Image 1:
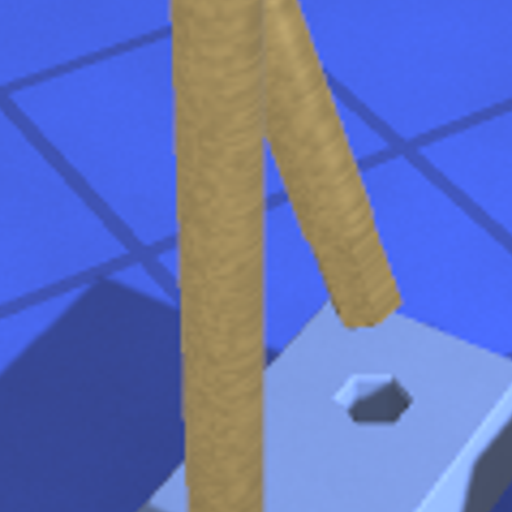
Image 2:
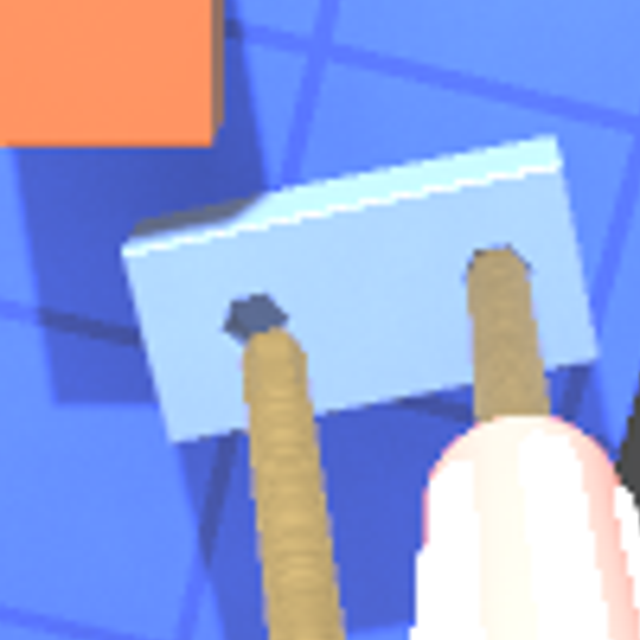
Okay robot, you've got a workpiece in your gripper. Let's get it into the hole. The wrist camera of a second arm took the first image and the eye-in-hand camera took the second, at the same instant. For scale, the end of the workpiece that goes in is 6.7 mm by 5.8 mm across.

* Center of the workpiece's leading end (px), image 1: [369, 310]
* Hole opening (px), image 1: [373, 399]
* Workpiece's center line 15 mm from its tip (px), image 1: [321, 178]
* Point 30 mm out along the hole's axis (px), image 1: [384, 159]
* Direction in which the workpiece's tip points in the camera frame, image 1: [0.30, 0.82, 0.49]
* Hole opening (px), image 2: [256, 325]
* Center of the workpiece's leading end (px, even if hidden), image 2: [272, 351]
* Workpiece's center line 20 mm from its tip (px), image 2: [286, 471]
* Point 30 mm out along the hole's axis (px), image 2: [236, 409]
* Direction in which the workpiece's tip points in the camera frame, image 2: [-0.11, -0.66, 0.75]
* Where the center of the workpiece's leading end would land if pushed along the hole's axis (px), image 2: [280, 314]
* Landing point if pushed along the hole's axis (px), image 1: [365, 419]
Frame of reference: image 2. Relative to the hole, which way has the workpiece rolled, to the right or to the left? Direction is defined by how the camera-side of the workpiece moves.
Right
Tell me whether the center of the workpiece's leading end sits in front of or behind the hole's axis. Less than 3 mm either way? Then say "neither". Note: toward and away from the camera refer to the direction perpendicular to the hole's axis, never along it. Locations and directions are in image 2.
neither
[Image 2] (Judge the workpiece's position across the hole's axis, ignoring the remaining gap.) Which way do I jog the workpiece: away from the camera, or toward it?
away
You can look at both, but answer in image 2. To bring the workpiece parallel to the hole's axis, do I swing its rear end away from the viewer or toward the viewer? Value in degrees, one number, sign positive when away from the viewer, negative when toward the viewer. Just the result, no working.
-17
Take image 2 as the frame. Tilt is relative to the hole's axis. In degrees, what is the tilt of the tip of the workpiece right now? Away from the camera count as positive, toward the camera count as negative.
-17°
